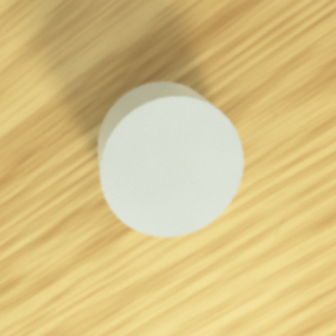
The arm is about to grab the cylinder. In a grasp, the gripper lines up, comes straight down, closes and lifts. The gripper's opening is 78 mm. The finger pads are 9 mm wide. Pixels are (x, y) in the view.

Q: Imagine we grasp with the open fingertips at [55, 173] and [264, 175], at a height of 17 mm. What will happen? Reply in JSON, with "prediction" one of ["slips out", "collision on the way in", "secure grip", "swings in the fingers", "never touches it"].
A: {"prediction": "secure grip"}
